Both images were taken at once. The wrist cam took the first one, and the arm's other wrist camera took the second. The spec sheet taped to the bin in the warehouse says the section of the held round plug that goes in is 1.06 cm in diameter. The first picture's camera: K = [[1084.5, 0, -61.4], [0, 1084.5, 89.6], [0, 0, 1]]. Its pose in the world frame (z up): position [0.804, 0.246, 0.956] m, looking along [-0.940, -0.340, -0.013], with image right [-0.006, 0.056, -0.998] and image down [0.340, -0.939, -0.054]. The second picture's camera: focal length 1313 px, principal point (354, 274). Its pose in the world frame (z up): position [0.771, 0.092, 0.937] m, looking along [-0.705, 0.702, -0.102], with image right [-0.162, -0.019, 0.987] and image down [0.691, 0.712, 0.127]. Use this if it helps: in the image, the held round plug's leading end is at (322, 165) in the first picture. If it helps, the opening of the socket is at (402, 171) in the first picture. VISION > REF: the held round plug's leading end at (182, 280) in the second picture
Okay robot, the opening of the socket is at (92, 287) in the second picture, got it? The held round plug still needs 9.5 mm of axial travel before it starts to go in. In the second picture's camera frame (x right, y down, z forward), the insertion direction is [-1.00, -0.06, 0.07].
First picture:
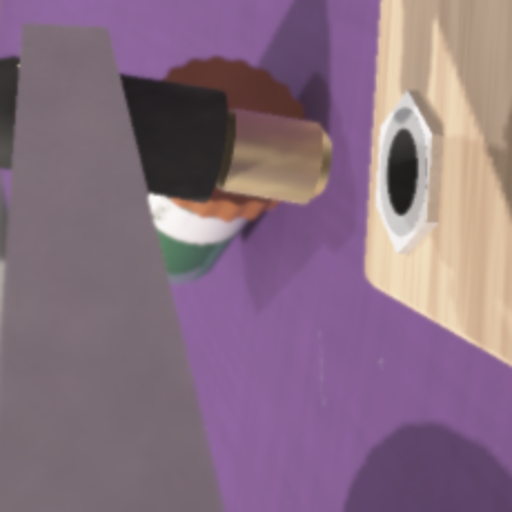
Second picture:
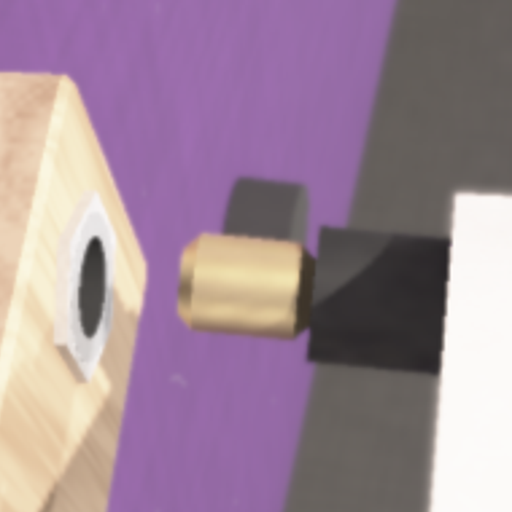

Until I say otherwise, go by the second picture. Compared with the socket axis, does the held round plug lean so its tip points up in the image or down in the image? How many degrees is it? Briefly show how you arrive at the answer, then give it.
Tip at (182, 280)
20 mm back along its center line: (368, 299)
If it were straight, that would be at (368, 291)
The difference has a component of 7.8 px down in the image
At about 9.31 px/mm, that's 7.8 / 9.31 = 0.8 mm
Its tail end leans asin(0.8 / 20) = 2° that way, so its tip points up in the image
So: up, 2 degrees

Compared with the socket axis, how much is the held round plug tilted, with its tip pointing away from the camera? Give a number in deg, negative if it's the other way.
-6
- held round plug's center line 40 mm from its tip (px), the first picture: (14, 113)
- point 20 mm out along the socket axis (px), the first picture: (241, 162)
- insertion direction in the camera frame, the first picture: [1.00, 0.06, -0.07]
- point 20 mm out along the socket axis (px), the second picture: (278, 298)
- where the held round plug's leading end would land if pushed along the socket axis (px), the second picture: (95, 275)
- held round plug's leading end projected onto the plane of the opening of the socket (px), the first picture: (398, 169)
